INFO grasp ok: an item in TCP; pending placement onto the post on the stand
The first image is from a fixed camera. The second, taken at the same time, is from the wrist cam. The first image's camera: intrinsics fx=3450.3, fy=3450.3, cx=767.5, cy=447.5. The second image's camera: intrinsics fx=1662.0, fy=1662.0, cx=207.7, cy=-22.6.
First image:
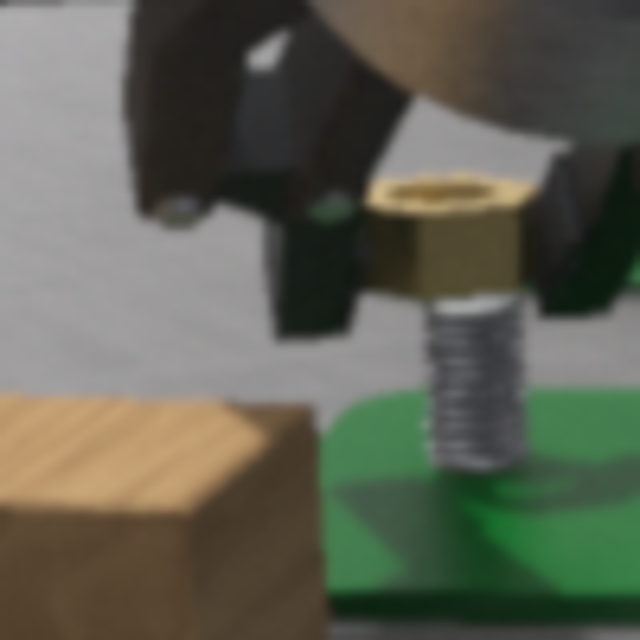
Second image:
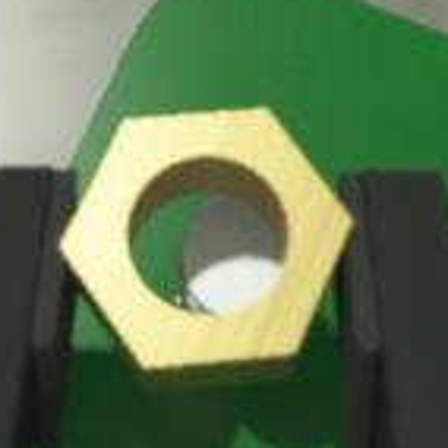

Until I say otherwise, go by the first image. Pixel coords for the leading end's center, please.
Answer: [444, 282]
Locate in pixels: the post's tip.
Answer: [472, 297]
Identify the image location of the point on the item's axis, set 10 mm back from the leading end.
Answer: [441, 194]
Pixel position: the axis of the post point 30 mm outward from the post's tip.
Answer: [461, 30]
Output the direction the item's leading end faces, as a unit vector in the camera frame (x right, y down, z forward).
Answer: [0.01, 0.96, 0.26]
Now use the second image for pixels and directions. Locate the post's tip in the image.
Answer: [247, 255]
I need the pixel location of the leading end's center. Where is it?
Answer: [206, 267]
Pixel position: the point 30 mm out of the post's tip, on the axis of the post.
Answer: [258, 136]
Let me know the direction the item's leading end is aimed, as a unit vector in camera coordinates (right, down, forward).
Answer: [-0.01, 0.41, 0.91]
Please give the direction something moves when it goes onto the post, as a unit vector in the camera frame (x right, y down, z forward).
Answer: [0.00, 0.42, 0.91]
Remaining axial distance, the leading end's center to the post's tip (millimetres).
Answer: 2.3 mm
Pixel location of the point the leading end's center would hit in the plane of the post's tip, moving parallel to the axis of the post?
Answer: [205, 275]
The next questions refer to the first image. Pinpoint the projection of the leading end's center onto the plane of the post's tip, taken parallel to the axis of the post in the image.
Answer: [445, 303]
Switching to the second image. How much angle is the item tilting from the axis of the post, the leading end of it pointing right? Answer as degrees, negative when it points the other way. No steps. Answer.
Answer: -0.5
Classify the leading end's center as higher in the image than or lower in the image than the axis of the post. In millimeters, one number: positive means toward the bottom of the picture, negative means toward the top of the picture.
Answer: 1.6
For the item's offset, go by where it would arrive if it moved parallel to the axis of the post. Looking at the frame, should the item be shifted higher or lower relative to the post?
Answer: Higher
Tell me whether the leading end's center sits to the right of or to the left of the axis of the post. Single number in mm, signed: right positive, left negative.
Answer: -3.4
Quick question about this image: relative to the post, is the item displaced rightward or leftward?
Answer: It's displaced leftward.
